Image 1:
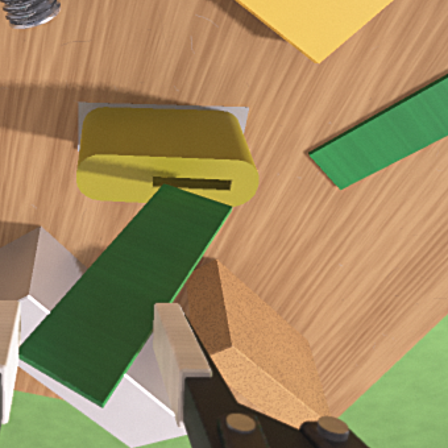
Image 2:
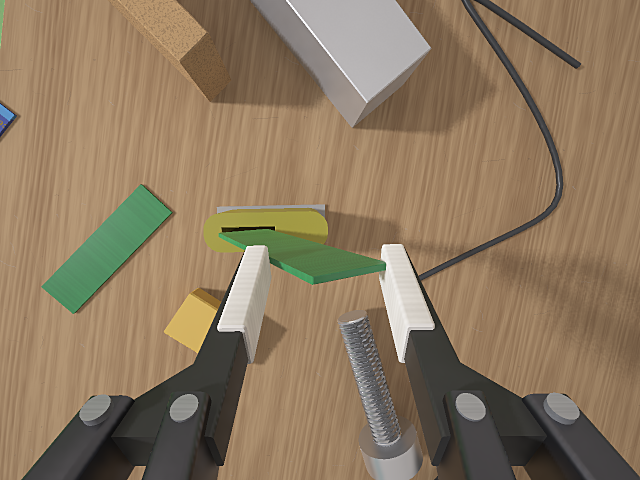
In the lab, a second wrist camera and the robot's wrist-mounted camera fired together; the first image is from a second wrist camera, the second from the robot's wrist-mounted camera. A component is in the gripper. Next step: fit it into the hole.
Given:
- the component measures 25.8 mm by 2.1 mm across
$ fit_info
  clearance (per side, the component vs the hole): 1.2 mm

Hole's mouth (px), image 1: (191, 183)
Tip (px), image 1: (196, 196)
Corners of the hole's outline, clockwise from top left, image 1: (153, 177), (231, 180), (229, 190), (152, 186)
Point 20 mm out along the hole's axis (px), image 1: (197, 217)
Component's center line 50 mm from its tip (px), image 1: (133, 278)
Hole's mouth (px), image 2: (248, 231)
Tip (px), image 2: (243, 232)
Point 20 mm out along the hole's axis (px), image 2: (242, 236)
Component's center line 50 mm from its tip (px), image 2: (286, 248)
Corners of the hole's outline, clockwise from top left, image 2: (221, 227), (274, 226), (275, 234), (222, 236)
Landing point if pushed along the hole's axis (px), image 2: (246, 230)
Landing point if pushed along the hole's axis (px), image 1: (194, 184)

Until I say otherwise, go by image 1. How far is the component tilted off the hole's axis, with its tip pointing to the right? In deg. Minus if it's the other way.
26

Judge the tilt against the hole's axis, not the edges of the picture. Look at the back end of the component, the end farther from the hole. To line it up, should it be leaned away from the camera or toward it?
Away

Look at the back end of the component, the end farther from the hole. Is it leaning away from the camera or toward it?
Toward it

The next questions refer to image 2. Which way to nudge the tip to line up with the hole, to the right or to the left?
Right

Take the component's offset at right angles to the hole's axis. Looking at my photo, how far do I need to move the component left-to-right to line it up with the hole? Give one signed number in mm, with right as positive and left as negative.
+1.2 mm

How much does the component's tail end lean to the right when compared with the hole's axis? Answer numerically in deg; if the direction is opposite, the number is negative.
28
